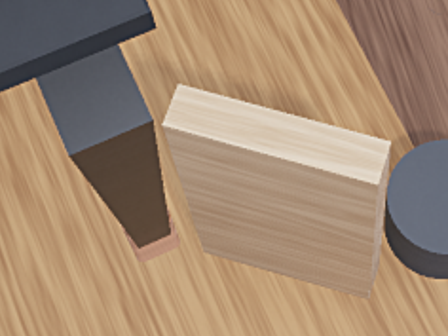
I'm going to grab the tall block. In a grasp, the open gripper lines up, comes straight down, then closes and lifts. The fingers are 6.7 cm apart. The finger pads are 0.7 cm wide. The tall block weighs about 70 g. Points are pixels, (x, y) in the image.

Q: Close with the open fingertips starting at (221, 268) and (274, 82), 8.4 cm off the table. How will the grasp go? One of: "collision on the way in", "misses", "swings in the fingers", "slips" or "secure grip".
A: secure grip
